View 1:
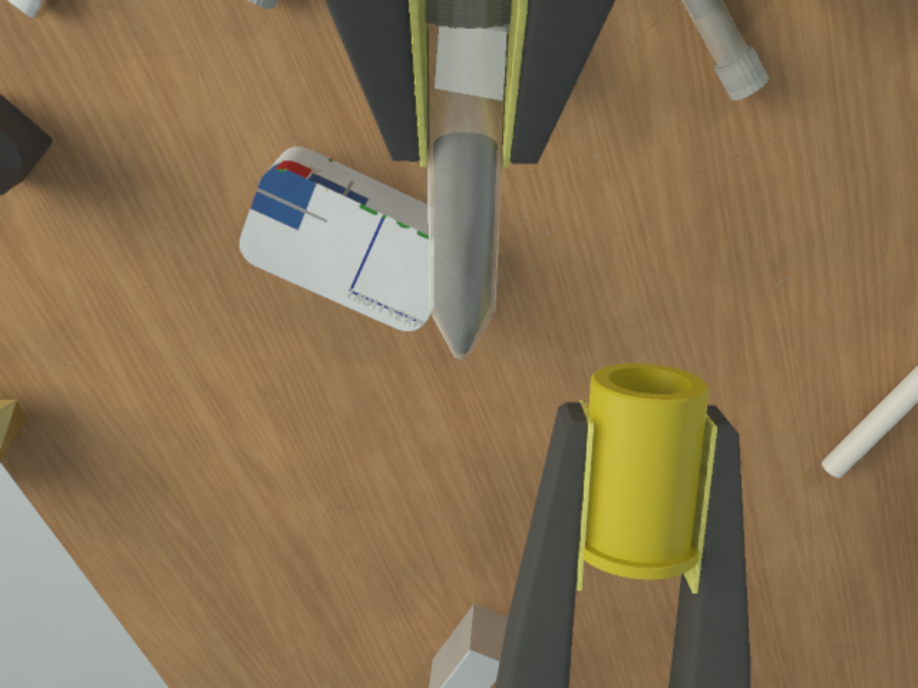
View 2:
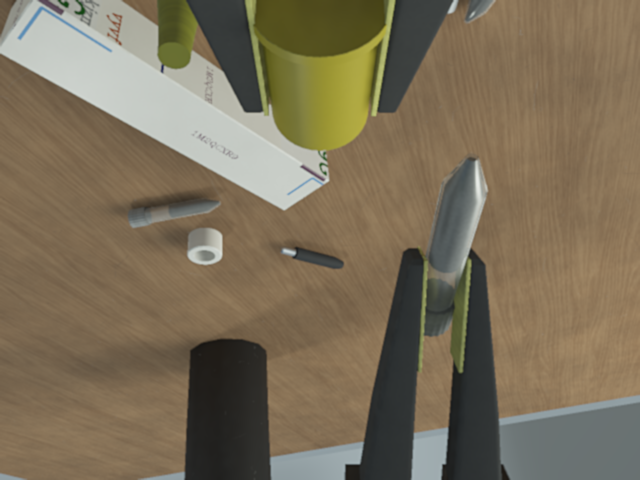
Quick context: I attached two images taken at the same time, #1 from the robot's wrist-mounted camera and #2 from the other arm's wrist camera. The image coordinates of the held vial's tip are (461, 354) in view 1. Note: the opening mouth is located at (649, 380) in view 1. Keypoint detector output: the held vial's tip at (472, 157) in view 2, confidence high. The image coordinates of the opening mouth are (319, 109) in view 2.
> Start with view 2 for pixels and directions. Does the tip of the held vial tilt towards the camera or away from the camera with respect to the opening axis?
Away
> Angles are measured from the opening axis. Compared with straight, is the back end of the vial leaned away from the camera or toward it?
Toward the camera
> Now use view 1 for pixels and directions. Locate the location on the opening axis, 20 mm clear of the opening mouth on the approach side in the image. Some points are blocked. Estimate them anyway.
(661, 250)
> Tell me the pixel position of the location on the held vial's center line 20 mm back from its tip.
(463, 230)
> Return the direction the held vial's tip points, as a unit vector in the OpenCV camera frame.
[-0.01, 0.81, 0.59]
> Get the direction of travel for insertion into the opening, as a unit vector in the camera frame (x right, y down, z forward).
[-0.02, 0.96, 0.29]
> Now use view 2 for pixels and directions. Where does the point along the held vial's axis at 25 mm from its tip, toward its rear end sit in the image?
(449, 241)
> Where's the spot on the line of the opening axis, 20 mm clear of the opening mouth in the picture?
(319, 161)
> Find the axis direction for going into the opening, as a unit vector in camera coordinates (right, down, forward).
[0.00, -0.34, -0.94]
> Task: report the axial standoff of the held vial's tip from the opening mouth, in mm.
5.5
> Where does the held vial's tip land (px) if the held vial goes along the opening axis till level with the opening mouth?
(480, 142)
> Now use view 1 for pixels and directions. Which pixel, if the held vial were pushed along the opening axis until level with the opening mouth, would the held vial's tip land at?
(460, 391)
